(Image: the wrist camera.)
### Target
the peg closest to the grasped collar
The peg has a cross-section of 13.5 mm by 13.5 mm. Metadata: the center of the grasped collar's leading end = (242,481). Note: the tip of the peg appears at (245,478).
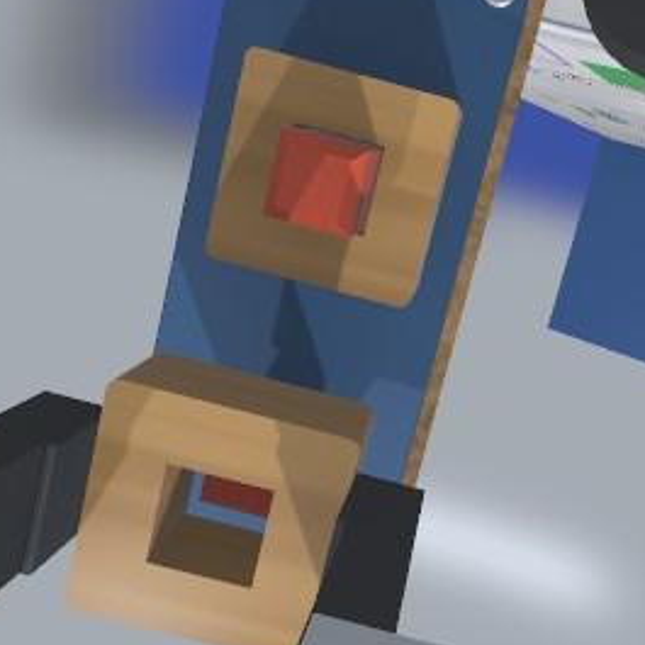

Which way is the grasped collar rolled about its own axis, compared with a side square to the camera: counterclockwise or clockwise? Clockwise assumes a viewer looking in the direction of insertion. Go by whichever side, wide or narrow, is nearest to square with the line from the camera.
counterclockwise
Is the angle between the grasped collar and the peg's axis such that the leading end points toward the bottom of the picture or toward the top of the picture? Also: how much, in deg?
0 degrees
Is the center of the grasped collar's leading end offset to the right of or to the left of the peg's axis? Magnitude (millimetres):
0.0 mm
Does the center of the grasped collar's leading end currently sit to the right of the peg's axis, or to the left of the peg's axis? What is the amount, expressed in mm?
0.0 mm
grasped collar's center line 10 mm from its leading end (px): (221,510)
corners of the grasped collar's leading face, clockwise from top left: (154,348), (377,406), (325,608), (112,554)
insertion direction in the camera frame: [0.03, -0.17, 0.99]
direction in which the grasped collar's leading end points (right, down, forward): [0.02, -0.17, 0.99]
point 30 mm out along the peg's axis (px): (168,580)
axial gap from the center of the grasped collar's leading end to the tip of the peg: 1.3 mm
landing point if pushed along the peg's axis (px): (245,478)
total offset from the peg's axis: 0.0 mm
